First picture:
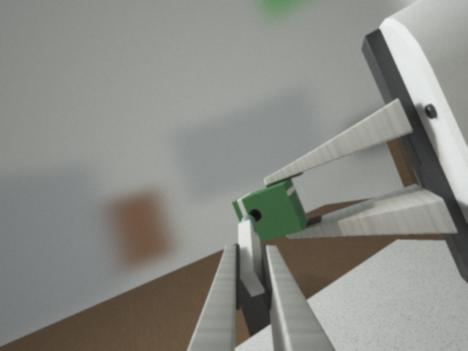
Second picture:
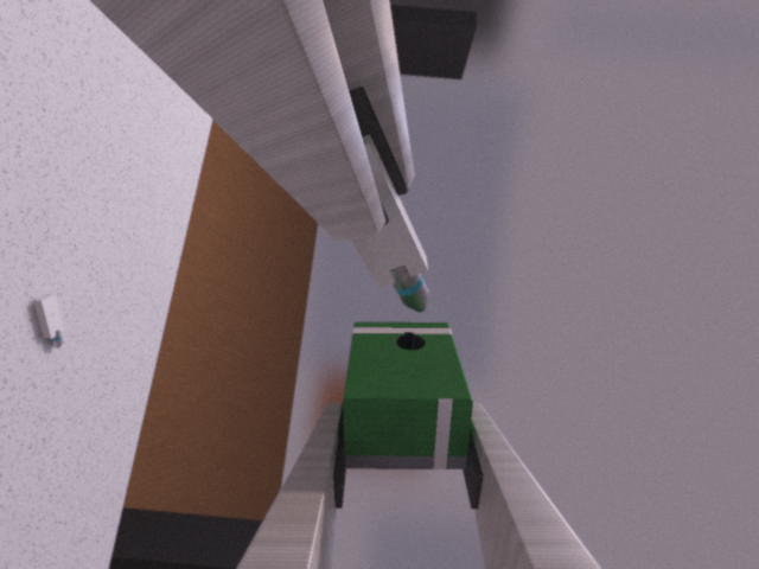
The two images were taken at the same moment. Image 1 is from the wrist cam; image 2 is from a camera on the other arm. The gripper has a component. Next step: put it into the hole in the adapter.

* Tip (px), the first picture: [248, 216]
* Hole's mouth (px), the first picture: [255, 215]
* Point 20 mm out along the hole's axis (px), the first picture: [238, 229]
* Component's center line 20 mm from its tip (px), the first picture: [250, 248]
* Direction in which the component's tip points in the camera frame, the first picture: [0.01, -0.41, 0.91]
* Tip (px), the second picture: [421, 308]
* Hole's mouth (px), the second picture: [410, 342]
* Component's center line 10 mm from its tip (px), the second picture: [402, 272]
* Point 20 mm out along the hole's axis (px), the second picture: [414, 254]
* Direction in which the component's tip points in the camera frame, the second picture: [0.41, 0.73, 0.54]
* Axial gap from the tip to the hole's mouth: 8.3 mm
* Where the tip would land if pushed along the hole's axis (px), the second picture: [419, 343]
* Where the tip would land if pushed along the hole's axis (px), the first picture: [254, 211]
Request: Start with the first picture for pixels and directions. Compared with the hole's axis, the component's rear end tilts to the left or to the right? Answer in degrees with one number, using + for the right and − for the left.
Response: 22
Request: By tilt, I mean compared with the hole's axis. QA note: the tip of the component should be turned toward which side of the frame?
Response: Right
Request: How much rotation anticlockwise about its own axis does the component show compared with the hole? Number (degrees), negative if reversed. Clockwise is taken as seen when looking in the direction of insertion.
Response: -3
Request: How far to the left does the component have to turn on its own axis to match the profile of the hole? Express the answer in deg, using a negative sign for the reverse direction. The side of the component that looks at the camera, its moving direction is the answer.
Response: 3
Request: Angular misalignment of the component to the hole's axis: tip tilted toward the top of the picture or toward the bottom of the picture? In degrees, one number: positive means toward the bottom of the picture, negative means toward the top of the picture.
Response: -17
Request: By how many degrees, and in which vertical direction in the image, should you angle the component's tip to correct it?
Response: 17° down
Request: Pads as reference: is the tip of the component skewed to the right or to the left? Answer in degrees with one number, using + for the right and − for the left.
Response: 0
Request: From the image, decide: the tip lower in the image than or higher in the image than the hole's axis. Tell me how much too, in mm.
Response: 1.9 mm higher
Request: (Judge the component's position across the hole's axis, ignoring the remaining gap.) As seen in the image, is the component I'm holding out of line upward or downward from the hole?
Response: upward
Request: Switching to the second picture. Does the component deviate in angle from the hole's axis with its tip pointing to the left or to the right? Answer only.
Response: Right
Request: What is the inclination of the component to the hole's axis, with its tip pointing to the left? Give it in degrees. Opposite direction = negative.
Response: -23
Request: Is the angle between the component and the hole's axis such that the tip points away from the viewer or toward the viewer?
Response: Away
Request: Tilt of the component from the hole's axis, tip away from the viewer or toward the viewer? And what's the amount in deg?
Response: 17° away
